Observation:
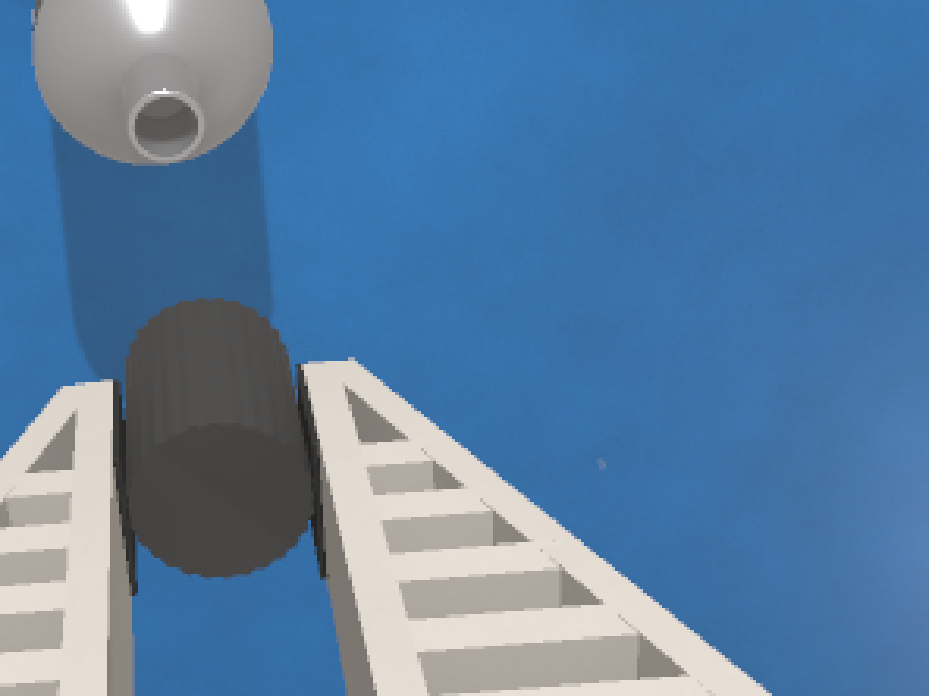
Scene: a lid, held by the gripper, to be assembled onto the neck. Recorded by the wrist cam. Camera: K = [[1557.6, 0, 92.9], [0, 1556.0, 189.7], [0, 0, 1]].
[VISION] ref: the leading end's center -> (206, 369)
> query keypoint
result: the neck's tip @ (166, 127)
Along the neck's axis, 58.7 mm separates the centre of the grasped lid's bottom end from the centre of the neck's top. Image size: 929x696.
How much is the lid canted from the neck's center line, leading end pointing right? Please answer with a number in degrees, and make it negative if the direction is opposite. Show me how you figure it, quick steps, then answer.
Leading end at (206, 369)
20 mm back along its center line: (217, 475)
If it were straight, that would be at (225, 474)
The difference has a component of 7.7 px left
At about 10.19 px/mm, that's 7.7 / 10.19 = 0.8 mm
Its tail end leans asin(0.8 / 20) = 2° that way, so its leading end points right
So: 2

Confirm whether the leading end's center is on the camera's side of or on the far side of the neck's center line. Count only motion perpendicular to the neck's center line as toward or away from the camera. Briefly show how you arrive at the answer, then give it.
Leading end at (206, 369), neck at (166, 127)
Gap along the axis ≈ 58.7 mm
Pushed straight on, it lands at (170, 157)
Its miss has a component of 30.9 px away from the camera
Scale that way ≈ 6.4 px/mm
Offset = 30.9 / 6.4 = 4.8 mm
So: far side
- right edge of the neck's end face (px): (204, 120)
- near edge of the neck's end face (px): (159, 91)
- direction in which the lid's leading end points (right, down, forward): [0.01, -0.42, 0.91]
